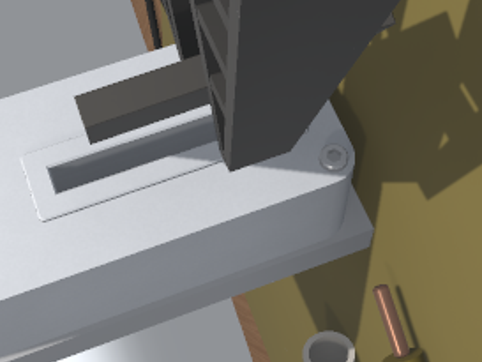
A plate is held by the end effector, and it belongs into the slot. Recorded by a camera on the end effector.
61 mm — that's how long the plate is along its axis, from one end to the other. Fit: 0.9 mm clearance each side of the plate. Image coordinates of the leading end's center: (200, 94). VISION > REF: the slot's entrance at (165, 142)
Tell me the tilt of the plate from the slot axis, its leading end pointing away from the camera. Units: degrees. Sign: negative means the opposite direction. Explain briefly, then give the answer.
Leading end at (200, 94)
10 mm back along its center line: (205, 89)
If it were straight, that would be at (199, 67)
The difference has a component of 19.3 px nearer to the camera
At about 4.06 px/mm, that's 19.3 / 4.06 = 4.8 mm
Its tail end leans asin(4.8 / 10) = 29° that way, so its leading end points further from the camera
So: 29

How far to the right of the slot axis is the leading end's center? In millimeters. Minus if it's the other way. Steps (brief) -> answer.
Leading end at (200, 94), slot at (165, 142)
Gap along the axis ≈ 16.4 mm
Pushed straight in, it lands at (203, 133)
Its miss has a component of 38.9 px to the right
Scale that way ≈ 4.39 px/mm
Offset = 38.9 / 4.39 = 8.9 mm
So: 8.9

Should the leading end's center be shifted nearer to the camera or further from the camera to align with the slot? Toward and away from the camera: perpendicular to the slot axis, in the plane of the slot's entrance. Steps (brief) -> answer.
Leading end at (200, 94), slot at (165, 142)
Gap along the axis ≈ 16.4 mm
Pushed straight in, it lands at (203, 133)
Its miss has a component of 4.8 px further from the camera
Scale that way ≈ 3.77 px/mm
Offset = 4.8 / 3.77 = 1.3 mm
So: nearer

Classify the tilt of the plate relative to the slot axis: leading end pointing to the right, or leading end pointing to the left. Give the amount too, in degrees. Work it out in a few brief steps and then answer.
Leading end at (200, 94)
10 mm back along its center line: (205, 89)
If it were straight, that would be at (199, 67)
The difference has a component of 4.1 px to the right
At about 4.88 px/mm, that's 4.1 / 4.88 = 0.8 mm
Its tail end leans asin(0.8 / 10) = 5° that way, so its leading end points to the left
So: 5° left

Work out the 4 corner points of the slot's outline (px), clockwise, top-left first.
(48, 166), (267, 94), (279, 117), (57, 192)

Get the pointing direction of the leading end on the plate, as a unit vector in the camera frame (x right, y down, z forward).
[-0.13, 0.05, 0.99]

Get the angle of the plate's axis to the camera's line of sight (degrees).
8

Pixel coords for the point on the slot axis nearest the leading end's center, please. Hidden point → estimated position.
(160, 103)
